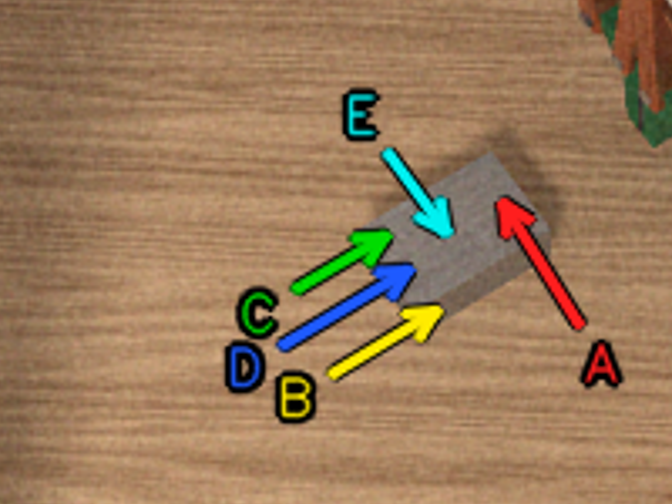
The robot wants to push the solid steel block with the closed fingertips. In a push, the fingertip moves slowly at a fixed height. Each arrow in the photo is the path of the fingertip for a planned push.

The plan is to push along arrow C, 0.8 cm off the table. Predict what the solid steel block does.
It slides, and turns clockwise by about 10° (seen from above).
